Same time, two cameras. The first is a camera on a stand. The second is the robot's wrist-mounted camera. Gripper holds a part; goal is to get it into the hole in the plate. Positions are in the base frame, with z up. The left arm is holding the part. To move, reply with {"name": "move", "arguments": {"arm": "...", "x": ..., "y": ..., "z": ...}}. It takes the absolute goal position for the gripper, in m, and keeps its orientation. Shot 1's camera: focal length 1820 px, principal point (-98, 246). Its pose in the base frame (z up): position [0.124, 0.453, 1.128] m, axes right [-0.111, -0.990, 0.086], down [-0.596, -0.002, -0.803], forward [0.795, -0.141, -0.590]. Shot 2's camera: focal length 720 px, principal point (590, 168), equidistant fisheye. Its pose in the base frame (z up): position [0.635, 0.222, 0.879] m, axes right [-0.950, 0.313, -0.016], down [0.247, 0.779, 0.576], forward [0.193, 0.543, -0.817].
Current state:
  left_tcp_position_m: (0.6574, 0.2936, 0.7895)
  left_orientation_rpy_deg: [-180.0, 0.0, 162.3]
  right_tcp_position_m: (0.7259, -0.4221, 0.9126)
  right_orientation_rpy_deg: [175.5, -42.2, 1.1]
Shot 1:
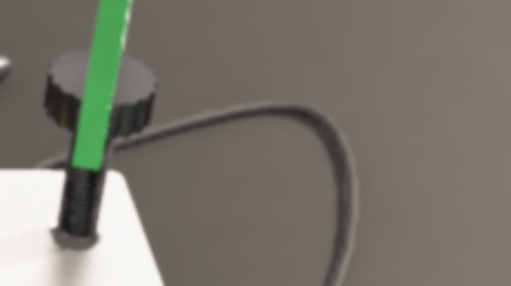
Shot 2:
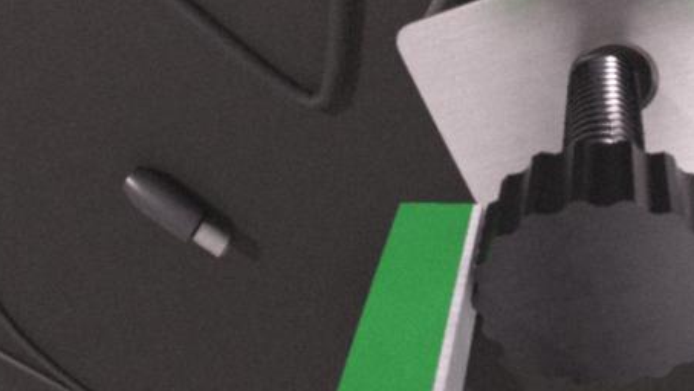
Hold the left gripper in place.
{"name": "move", "arguments": {"arm": "left", "x": 0.6574, "y": 0.2936, "z": 0.7895}}
